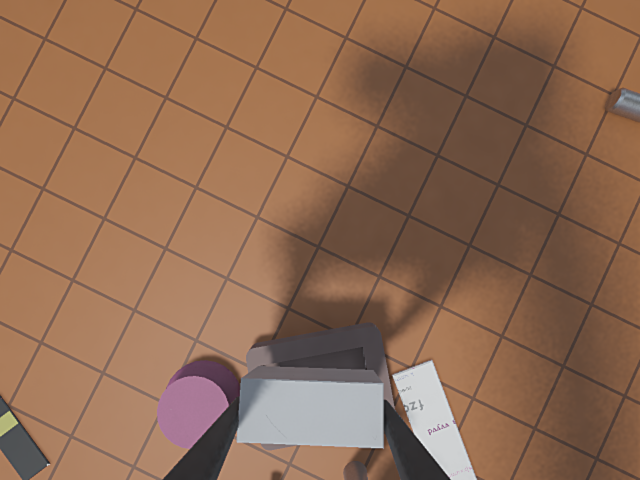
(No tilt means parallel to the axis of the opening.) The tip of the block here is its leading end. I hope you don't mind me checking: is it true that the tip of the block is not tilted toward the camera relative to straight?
Yes

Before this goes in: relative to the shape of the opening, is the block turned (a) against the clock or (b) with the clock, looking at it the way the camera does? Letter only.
b

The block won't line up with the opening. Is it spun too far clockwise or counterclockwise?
It's spun 12° too far clockwise.

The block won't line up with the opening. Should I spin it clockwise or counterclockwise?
Spin it 12° counterclockwise.

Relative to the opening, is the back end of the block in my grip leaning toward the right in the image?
No

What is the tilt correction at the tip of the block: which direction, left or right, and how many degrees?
Left, 2°

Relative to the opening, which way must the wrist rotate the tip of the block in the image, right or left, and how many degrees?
Left, 2 degrees
